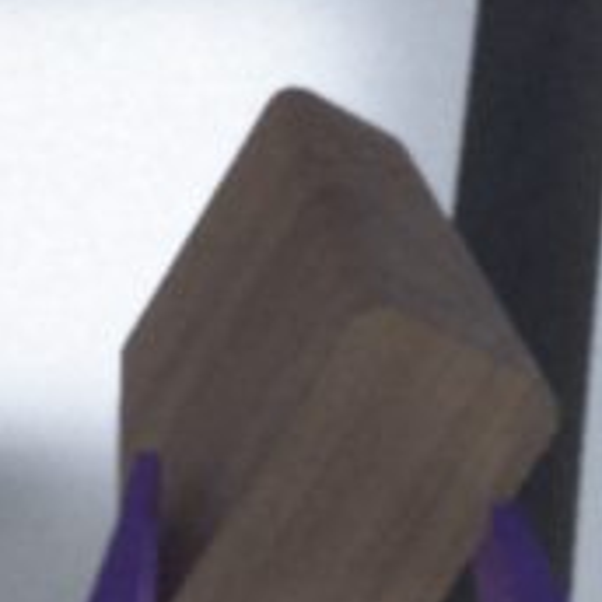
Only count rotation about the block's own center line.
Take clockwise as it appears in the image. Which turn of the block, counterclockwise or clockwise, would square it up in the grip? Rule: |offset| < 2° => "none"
counterclockwise

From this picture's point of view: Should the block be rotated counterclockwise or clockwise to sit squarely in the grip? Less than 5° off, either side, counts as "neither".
counterclockwise

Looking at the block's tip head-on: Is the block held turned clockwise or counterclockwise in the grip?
counterclockwise
